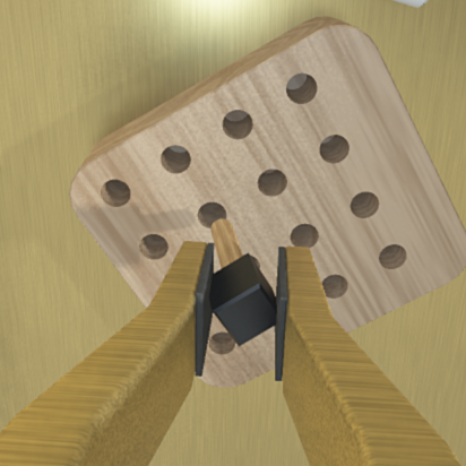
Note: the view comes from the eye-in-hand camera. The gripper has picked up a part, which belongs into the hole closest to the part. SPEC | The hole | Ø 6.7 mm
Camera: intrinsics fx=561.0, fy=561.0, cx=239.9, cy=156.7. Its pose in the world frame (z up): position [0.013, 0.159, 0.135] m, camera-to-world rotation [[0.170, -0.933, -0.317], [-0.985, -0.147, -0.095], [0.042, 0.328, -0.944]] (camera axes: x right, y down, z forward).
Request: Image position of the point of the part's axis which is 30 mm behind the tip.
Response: (249, 315)

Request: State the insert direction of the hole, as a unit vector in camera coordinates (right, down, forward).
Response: [-0.04, -0.33, 0.94]

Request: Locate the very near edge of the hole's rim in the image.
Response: (212, 201)

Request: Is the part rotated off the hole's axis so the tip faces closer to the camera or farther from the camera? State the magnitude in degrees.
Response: closer, 2°

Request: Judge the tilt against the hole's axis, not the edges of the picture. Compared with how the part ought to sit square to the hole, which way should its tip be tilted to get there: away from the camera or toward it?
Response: Away from the camera

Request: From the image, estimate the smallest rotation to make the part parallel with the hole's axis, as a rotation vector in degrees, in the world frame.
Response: [-8, 1, 0]

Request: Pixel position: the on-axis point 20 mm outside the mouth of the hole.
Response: (211, 259)

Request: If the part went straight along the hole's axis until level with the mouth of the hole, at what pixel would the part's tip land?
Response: (221, 214)

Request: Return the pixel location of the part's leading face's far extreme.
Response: (221, 238)

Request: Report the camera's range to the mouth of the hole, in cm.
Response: 12.8 cm

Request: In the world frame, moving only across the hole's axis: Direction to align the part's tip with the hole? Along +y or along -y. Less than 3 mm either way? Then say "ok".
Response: ok

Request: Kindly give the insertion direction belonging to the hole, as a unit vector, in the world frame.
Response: [0.00, 0.00, -1.00]

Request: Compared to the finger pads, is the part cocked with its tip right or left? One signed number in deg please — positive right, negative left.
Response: -14

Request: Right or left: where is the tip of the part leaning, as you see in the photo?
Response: left

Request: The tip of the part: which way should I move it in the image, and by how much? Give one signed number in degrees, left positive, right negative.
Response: -8°

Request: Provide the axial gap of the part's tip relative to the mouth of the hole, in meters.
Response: 0.0071 m

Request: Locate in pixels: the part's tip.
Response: (221, 228)

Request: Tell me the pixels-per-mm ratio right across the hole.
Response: 4.4

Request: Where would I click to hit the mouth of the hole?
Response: (212, 215)
